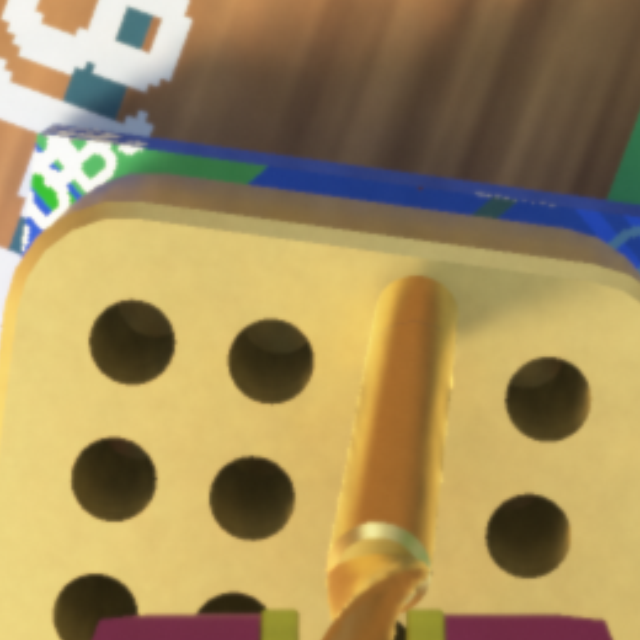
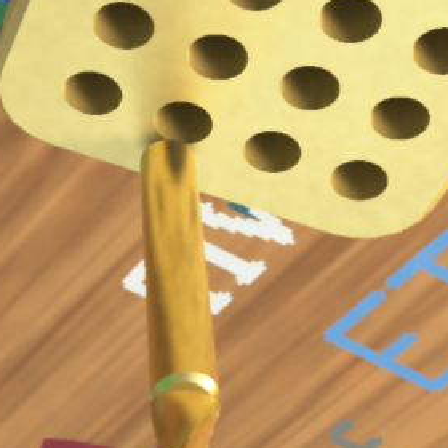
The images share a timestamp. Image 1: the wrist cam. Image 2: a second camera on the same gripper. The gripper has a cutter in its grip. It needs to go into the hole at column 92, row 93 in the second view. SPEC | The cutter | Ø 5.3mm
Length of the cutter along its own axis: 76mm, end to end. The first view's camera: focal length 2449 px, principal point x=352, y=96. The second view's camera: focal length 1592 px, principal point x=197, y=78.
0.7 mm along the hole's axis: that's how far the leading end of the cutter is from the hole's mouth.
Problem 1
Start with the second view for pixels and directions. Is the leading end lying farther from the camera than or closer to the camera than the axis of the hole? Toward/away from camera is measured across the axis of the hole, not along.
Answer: Farther
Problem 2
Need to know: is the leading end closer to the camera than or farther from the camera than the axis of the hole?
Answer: Farther
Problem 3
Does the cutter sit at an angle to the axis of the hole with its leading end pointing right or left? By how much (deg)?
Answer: Left, 6°
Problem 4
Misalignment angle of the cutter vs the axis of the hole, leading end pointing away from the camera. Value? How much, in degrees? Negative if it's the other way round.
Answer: 14
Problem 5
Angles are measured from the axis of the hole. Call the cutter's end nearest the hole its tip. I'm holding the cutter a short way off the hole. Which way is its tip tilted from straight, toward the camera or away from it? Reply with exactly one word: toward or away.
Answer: away
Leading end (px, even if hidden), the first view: x=417, y=311
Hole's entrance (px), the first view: x=548, y=399
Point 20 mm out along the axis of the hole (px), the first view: x=577, y=467
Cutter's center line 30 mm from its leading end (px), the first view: x=384, y=535
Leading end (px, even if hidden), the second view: x=167, y=160
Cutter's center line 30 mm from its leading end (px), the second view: x=182, y=367
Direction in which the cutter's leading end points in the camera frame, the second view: [-0.05, -0.49, 0.87]
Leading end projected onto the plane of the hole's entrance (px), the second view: x=168, y=155
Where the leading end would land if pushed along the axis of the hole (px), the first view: x=417, y=309
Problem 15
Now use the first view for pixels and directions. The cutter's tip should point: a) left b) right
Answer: a
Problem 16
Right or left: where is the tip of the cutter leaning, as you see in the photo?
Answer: right
